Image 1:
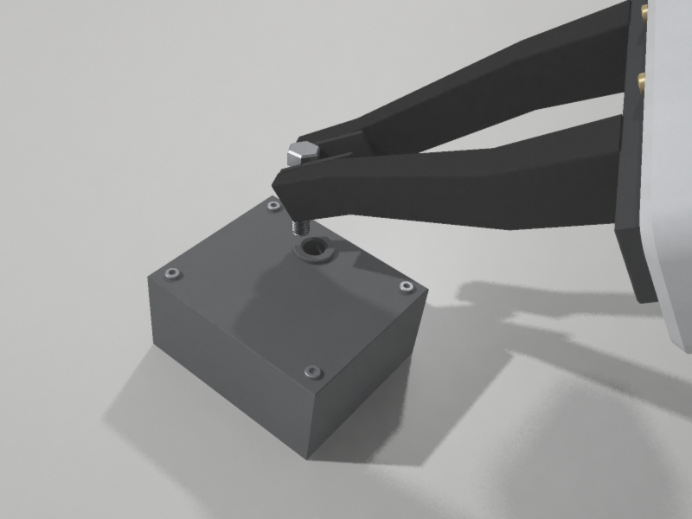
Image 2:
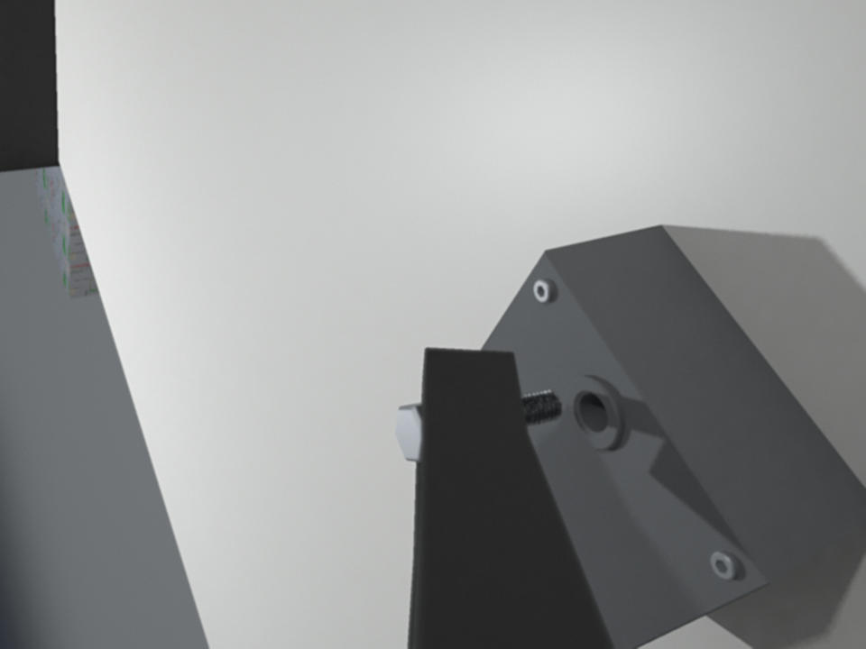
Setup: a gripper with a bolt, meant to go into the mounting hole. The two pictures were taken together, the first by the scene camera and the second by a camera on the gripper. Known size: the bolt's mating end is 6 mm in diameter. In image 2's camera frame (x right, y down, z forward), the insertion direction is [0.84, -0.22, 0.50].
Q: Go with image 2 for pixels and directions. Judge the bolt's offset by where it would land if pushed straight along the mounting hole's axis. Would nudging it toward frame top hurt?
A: Yes
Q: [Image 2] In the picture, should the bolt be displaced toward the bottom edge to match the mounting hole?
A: Yes
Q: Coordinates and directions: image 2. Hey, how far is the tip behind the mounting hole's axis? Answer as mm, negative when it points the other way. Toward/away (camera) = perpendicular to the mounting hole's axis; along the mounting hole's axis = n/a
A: +3
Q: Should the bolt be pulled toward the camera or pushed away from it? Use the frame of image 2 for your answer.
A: pulled
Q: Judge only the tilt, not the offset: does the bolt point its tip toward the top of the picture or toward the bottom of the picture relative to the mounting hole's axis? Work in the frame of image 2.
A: down
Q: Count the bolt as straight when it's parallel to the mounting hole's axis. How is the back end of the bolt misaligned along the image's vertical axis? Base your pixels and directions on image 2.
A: Tilted up
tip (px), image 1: [300, 231]
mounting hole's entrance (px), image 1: [314, 246]
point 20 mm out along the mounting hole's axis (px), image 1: [319, 199]
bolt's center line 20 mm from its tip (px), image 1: [302, 179]
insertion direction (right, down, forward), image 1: [-0.11, 0.73, 0.68]
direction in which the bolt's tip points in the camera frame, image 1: [-0.07, 0.80, 0.60]
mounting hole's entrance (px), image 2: [590, 414]
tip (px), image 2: [553, 405]
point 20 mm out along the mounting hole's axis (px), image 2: [505, 446]
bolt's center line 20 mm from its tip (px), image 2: [463, 423]
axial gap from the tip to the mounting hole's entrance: 5 mm
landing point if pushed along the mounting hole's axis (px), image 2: [572, 398]
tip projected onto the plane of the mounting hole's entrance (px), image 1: [299, 242]
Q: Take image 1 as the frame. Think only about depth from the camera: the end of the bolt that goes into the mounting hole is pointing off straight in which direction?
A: Toward the camera
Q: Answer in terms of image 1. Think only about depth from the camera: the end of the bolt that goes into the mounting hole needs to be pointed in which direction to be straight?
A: Away from the camera
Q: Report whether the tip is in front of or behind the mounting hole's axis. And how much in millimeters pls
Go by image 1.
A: 1 mm behind
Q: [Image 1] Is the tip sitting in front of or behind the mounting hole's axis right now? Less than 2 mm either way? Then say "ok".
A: ok
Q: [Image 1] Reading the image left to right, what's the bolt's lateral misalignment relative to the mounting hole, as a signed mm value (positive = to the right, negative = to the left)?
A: -5 mm
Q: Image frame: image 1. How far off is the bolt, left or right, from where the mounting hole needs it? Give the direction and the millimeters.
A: 5 mm left
